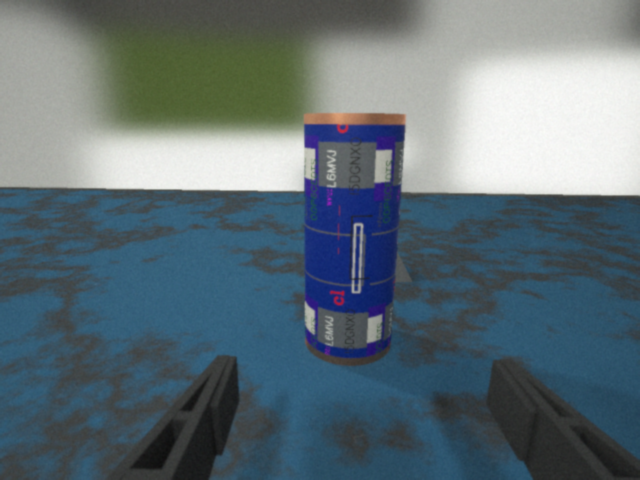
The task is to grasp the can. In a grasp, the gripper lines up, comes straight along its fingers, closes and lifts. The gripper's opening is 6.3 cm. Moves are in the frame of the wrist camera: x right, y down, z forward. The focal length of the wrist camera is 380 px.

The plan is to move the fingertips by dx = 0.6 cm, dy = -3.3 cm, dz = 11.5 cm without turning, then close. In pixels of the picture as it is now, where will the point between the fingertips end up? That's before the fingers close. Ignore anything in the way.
(351, 244)

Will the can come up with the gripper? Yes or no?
Yes
